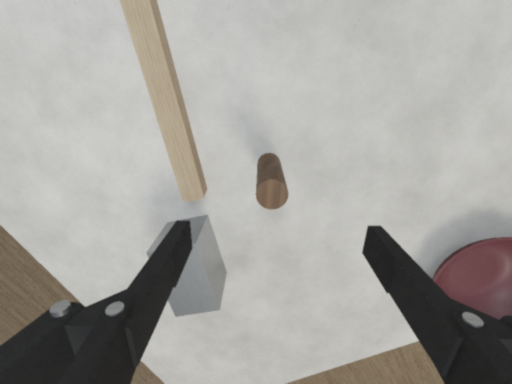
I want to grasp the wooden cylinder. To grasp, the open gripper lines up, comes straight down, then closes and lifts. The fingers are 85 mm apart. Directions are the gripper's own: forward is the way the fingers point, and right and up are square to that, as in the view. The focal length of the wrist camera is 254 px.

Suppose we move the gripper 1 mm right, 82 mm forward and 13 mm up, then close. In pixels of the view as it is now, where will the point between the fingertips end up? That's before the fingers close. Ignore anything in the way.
[274, 165]

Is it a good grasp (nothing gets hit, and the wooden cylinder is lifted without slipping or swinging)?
No
